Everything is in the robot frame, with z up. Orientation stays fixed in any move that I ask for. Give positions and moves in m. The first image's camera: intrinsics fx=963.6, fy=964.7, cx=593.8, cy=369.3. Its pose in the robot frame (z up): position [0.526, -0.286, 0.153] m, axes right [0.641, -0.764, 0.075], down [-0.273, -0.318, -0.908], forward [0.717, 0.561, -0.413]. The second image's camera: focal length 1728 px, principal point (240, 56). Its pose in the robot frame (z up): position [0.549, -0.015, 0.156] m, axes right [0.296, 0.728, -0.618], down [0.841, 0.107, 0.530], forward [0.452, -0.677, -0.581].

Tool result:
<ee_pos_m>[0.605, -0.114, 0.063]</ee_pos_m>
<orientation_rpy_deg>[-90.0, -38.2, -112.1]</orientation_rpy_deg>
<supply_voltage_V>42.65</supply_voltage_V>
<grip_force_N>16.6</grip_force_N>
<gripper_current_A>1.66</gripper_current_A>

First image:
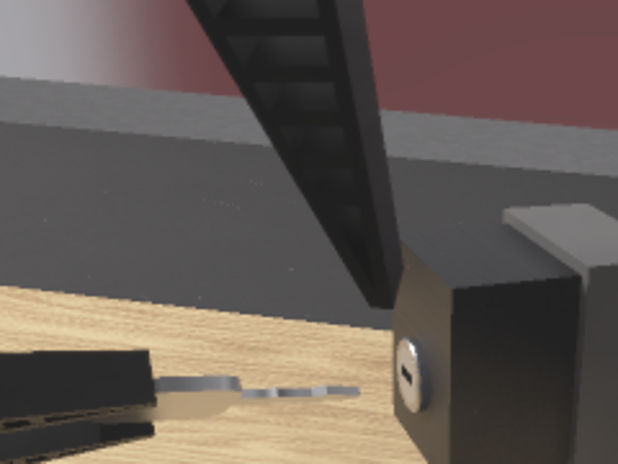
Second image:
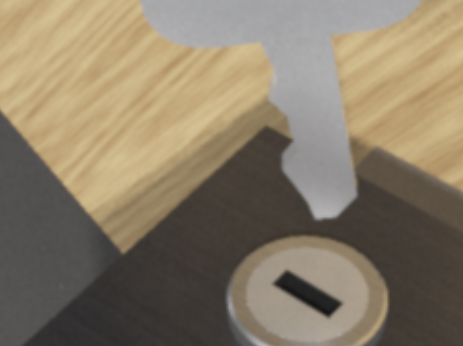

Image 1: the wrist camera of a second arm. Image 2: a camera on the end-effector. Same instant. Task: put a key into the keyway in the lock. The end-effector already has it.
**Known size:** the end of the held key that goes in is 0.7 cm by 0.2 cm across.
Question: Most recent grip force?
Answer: 16.6 N

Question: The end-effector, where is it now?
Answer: [0.605, -0.114, 0.063]
